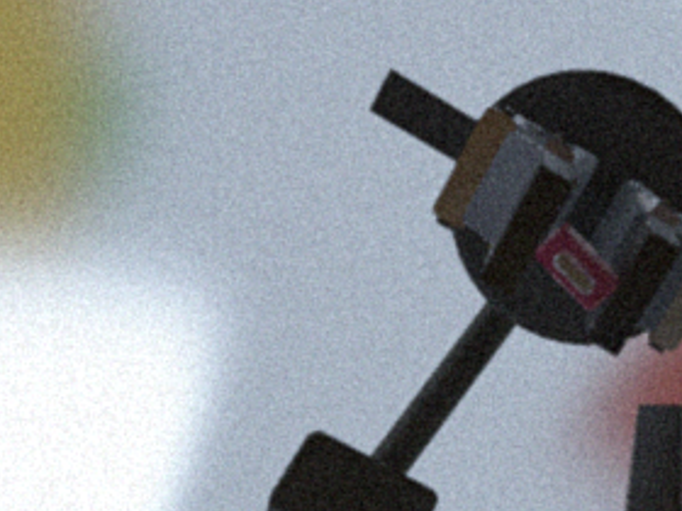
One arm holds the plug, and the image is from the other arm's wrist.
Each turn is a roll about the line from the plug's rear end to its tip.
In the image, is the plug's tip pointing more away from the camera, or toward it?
toward
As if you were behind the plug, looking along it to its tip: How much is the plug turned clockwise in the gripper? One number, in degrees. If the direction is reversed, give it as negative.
-15.7
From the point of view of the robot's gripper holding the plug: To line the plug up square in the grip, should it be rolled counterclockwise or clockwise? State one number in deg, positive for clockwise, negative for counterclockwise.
15.7
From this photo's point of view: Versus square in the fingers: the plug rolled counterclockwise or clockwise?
clockwise
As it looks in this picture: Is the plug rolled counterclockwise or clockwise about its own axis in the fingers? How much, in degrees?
clockwise, 15.7°
